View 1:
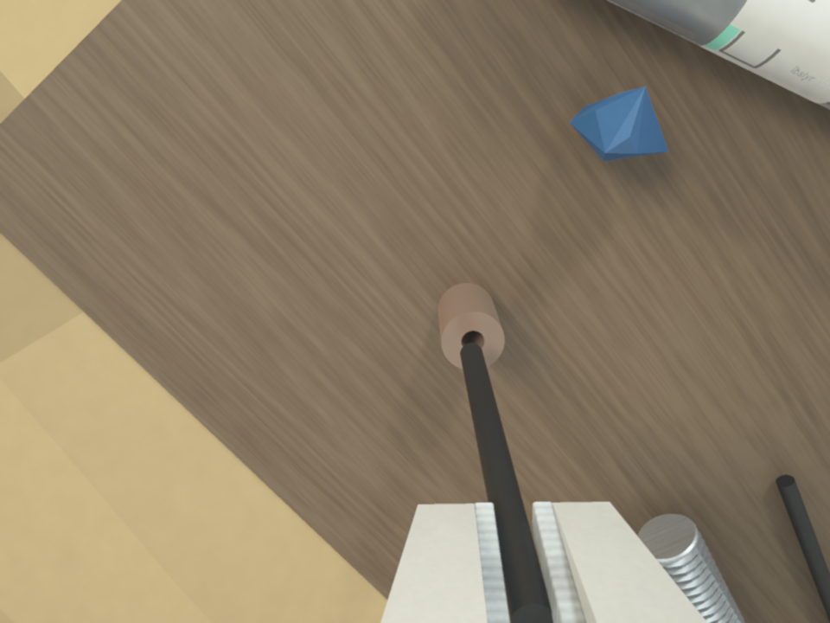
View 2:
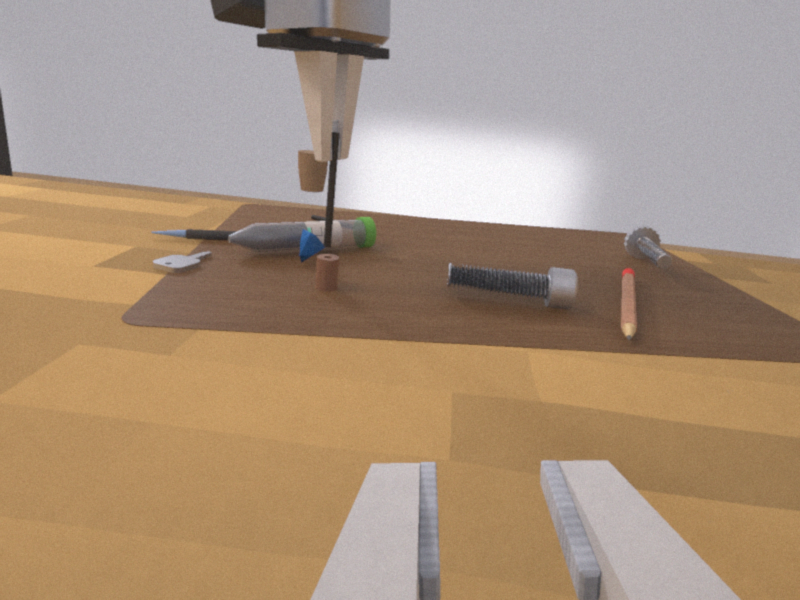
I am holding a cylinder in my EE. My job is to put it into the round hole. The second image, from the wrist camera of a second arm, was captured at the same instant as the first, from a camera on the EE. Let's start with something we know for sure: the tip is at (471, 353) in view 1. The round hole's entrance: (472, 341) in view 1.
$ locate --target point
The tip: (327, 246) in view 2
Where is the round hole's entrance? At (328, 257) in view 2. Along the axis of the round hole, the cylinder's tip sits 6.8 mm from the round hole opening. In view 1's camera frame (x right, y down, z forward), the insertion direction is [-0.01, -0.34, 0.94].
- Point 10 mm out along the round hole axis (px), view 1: (477, 361)
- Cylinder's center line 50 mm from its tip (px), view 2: (333, 161)
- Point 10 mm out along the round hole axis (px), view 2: (328, 241)
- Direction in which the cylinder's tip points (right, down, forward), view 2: [-0.12, 0.94, 0.33]
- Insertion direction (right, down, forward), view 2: [-0.09, 0.94, 0.33]
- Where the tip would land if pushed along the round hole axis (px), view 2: (326, 257)
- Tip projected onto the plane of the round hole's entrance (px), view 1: (468, 340)
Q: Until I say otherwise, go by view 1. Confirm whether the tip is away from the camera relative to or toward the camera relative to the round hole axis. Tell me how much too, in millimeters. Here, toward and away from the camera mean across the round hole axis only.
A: 0 mm
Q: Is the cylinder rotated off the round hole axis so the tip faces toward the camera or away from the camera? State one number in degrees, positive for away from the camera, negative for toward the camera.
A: -1
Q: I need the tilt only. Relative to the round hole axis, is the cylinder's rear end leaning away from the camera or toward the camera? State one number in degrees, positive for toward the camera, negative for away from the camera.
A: -1
